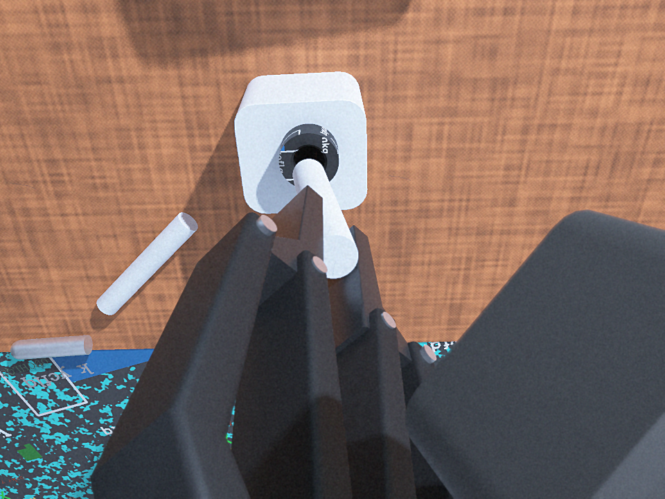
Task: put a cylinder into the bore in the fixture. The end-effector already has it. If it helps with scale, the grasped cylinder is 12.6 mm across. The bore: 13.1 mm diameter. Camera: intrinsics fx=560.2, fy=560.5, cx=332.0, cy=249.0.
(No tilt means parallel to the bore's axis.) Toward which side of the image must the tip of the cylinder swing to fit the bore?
Right
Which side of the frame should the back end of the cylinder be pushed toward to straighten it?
Left
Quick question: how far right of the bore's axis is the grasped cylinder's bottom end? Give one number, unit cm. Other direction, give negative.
0.0
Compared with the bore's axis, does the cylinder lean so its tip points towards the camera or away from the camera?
away
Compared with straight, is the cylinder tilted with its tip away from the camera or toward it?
It's tilted with its tip away from the camera.
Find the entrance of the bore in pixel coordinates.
(308, 162)
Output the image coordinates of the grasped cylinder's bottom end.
(308, 174)
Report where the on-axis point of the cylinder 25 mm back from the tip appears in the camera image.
(315, 194)
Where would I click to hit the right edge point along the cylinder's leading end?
(324, 174)
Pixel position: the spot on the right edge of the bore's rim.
(324, 162)
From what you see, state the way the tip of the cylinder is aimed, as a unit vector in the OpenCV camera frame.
[-0.13, -0.40, 0.91]
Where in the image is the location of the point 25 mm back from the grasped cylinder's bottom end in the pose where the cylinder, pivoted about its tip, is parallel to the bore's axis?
(307, 204)
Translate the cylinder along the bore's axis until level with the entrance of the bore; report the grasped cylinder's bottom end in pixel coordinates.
(309, 161)
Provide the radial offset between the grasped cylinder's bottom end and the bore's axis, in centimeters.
0.0
